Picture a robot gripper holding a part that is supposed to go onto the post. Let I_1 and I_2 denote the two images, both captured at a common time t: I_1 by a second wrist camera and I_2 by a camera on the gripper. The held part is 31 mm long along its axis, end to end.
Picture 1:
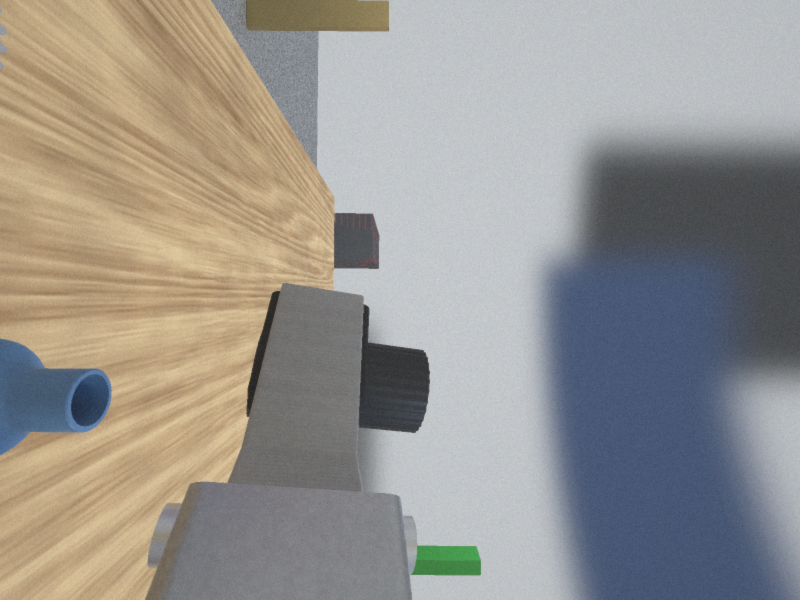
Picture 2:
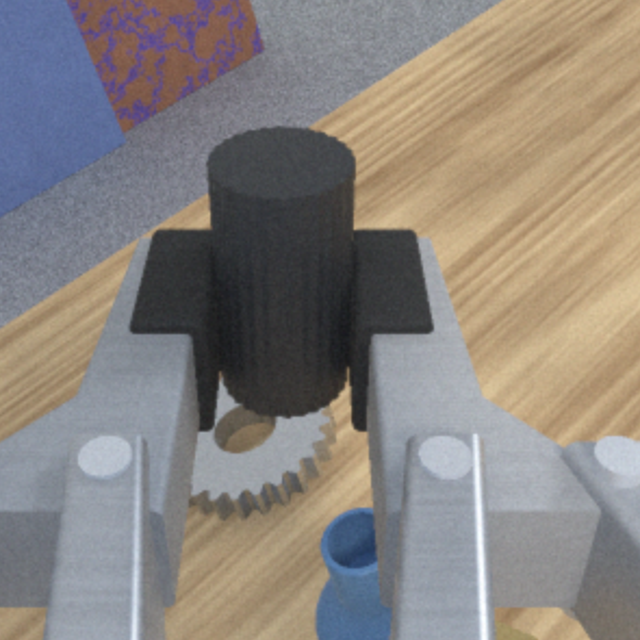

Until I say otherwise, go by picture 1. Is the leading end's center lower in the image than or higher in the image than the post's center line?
Higher

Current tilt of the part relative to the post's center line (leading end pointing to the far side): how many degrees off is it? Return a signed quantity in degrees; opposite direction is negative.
-13

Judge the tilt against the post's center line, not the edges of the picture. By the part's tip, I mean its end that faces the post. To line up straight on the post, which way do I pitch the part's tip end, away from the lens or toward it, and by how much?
Away from the lens, 13°

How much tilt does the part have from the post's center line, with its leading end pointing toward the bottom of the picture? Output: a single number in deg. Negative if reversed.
-6
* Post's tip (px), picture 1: (91, 399)
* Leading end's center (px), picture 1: (256, 371)
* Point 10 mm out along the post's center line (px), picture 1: (146, 400)
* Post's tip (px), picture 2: (358, 539)
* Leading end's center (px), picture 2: (285, 372)
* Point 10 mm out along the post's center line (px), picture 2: (342, 494)
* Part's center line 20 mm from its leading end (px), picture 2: (282, 242)
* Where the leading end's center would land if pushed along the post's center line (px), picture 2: (338, 516)
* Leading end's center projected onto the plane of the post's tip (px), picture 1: (95, 370)
